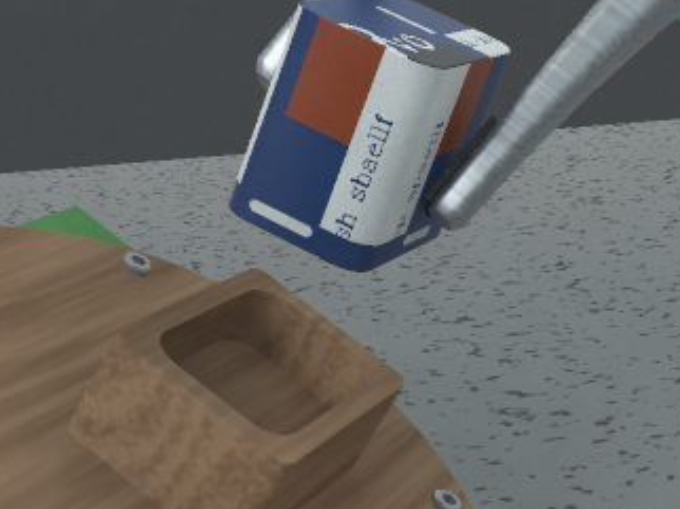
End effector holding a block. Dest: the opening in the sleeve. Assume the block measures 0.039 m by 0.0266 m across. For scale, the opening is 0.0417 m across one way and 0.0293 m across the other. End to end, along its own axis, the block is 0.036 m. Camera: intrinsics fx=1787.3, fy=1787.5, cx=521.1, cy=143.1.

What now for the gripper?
Tilt the block's rear end 9° right and 5° towards the camera, pivoting on its leading end. Move the block 2.0 mm right and 7.4 mm away from the camera. Then guide it straight in.
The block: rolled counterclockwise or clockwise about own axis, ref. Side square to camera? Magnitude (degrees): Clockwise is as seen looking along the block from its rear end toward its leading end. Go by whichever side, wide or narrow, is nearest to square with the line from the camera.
clockwise, 19°
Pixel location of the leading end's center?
[337, 220]
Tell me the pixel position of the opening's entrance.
[270, 358]
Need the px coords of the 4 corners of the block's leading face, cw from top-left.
[216, 206], [319, 170], [446, 233], [357, 278]
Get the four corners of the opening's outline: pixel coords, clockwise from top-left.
[145, 340], [262, 283], [382, 374], [278, 444]
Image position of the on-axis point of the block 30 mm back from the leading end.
[397, 58]
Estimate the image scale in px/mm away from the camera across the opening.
2.7
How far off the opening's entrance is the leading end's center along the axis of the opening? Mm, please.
33.0 mm
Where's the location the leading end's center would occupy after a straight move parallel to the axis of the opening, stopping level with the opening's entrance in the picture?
[250, 370]
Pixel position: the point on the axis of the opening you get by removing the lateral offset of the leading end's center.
[356, 211]
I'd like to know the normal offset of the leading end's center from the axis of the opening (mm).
7.7 mm
